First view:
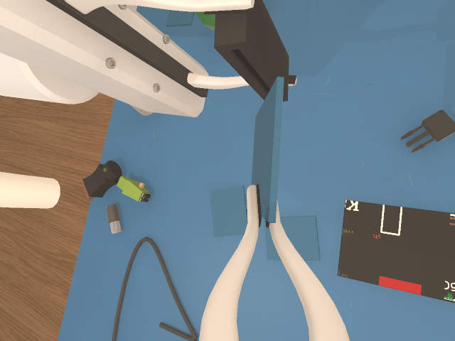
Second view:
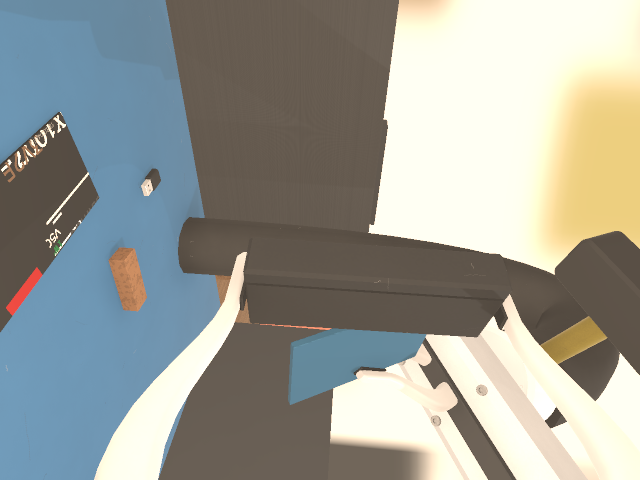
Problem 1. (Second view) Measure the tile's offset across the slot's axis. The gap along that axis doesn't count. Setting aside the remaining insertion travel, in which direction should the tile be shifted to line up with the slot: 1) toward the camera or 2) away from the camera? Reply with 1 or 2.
1
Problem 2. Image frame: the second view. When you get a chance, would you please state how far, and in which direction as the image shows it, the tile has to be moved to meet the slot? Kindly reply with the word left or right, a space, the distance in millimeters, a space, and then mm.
left 3.2 mm
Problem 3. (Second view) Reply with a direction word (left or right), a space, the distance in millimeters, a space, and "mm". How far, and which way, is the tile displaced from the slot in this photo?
right 3.2 mm
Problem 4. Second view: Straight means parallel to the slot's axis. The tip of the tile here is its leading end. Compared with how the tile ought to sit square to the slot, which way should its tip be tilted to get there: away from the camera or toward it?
Toward it
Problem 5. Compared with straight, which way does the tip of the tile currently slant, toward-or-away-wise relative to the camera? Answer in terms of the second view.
Away from the camera
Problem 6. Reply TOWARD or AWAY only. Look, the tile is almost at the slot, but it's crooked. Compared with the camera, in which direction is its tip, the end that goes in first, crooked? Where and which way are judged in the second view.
AWAY
